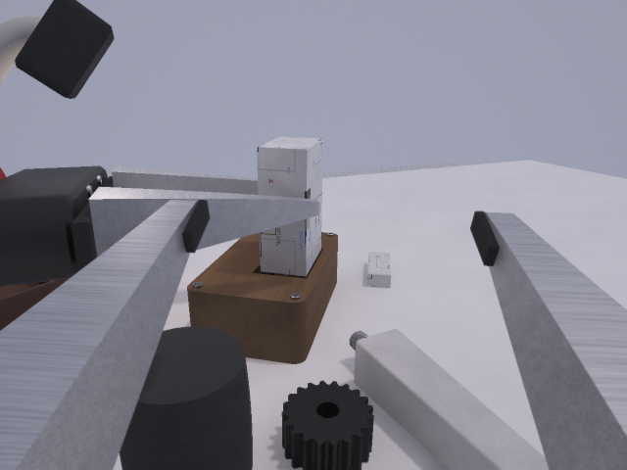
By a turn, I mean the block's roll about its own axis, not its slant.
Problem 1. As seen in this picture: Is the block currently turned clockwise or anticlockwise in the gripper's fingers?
Clockwise
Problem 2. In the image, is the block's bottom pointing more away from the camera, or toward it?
Away
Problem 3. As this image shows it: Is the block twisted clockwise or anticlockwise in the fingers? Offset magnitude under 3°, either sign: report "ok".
Clockwise
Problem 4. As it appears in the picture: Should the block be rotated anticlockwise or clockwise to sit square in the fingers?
Anticlockwise
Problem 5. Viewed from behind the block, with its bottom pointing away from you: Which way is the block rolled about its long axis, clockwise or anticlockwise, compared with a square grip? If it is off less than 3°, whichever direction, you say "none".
Clockwise
